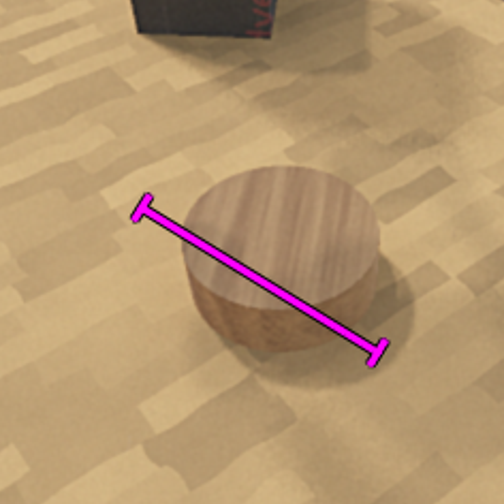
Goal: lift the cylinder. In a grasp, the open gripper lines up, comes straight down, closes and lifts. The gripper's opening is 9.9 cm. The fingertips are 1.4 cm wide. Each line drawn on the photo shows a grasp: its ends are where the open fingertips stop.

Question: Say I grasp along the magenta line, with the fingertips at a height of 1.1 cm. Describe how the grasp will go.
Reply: It's held firmly, and lifts cleanly.
